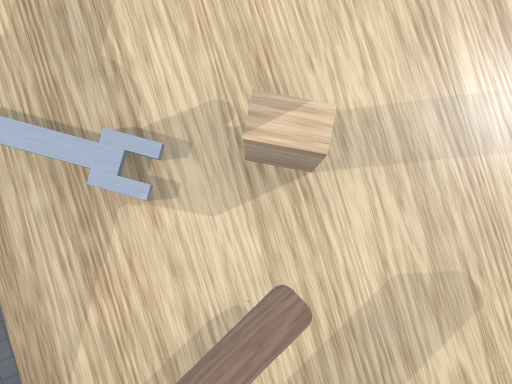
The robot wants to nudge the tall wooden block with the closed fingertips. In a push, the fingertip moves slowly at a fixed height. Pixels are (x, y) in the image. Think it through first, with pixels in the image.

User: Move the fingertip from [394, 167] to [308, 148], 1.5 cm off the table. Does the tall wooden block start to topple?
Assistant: Center of mass: [285, 135]
The push is 1.5 cm up, and the edge of the base is 1.8 cm past the center of mass.
Tipping takes table friction over about 1.2, and most tables have less.
Answer: No.
